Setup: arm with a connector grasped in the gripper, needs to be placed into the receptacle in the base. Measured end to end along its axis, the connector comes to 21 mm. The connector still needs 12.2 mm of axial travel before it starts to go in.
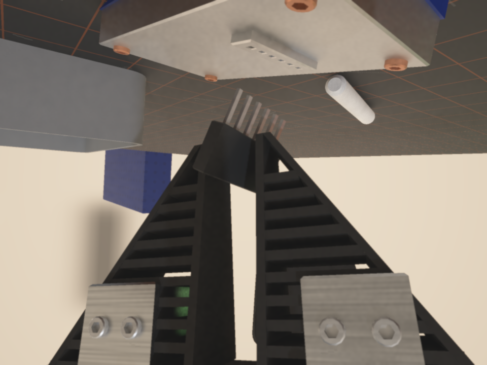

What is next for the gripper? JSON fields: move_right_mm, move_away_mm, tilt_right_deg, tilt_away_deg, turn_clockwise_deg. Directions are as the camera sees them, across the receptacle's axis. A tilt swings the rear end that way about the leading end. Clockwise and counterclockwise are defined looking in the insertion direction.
{"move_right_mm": 1.3, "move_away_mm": 2.8, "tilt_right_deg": 14, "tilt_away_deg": 7, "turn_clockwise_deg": -1}
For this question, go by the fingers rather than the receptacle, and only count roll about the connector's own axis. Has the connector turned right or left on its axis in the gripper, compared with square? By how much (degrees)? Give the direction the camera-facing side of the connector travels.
left, 24°
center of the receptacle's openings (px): (276, 59)
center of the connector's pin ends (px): (263, 105)
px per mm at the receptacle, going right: 4.0
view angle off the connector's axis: 77°
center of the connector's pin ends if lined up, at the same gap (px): (268, 108)
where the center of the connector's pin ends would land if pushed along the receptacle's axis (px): (271, 55)
